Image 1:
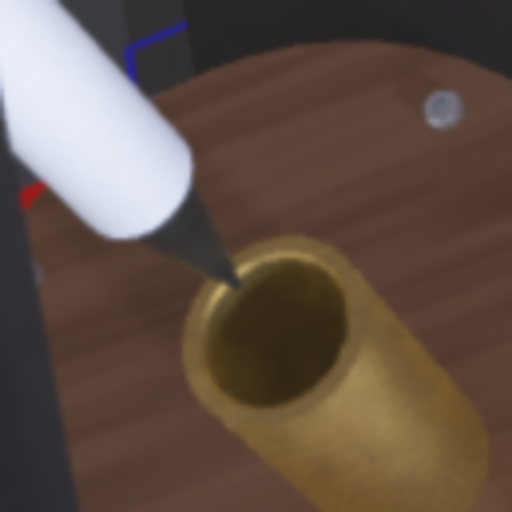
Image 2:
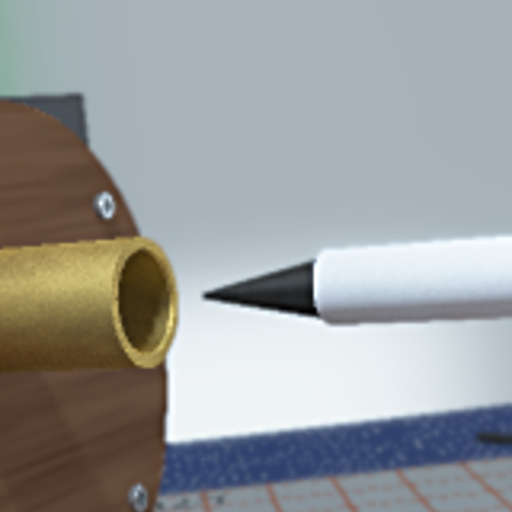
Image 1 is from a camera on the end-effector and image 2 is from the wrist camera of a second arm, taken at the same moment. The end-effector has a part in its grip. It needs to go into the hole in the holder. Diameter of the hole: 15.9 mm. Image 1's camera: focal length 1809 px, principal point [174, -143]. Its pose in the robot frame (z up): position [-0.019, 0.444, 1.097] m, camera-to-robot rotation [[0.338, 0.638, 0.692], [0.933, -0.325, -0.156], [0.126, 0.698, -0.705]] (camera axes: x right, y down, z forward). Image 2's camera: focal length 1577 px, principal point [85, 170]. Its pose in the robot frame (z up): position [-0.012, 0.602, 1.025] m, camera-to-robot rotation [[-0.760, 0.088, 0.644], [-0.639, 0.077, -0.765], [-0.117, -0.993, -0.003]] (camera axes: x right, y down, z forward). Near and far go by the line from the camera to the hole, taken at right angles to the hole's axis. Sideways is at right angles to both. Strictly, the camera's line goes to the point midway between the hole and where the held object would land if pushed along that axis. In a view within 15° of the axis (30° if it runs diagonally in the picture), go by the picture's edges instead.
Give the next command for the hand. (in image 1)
It's lined up and straight, so push it straight in.
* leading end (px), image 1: [236, 284]
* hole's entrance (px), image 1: [272, 328]
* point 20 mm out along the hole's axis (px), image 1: [184, 238]
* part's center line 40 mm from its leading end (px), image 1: [27, 70]
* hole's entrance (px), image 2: [146, 302]
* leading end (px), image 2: [202, 296]
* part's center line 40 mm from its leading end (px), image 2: [456, 280]
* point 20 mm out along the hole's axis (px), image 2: [261, 295]
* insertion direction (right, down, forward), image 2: [-0.83, 0.10, 0.55]
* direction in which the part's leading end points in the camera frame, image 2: [-0.83, 0.10, 0.55]
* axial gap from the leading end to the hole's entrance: 10.5 mm
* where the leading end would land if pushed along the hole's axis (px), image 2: [143, 299]
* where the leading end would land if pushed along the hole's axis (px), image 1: [280, 330]
